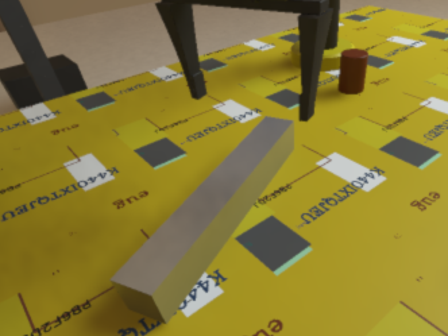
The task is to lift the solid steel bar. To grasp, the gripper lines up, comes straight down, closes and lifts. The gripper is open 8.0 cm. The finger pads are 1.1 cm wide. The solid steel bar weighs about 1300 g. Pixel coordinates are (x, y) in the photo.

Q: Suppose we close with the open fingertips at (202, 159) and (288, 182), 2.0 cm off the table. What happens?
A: It swings in the fingers, since they grip too far from its center of mass.
